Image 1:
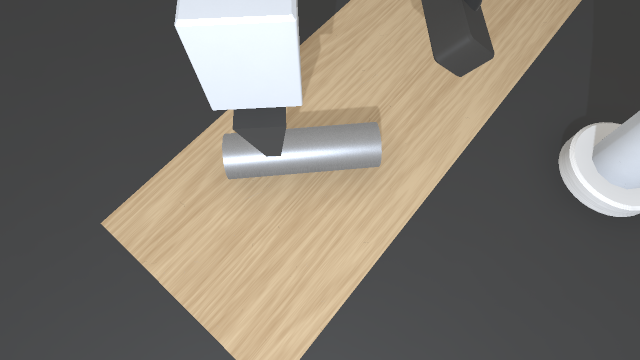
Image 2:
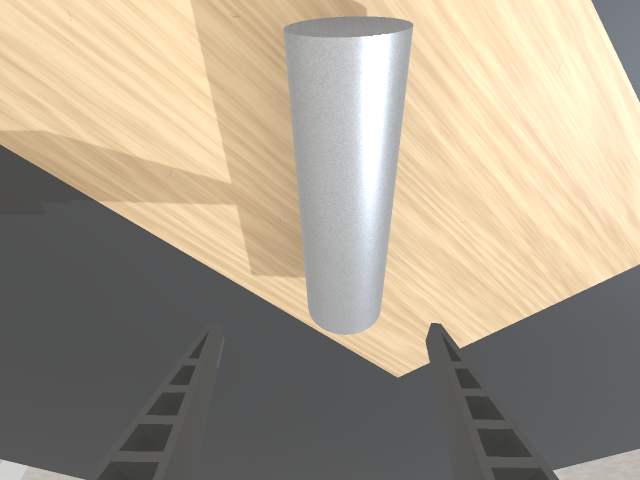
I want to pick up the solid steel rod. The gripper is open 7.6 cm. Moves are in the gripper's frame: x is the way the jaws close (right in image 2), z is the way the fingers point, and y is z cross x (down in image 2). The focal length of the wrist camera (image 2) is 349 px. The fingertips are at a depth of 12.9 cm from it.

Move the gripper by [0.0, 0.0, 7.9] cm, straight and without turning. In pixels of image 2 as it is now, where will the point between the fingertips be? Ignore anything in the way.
[325, 209]

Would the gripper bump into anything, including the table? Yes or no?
Yes
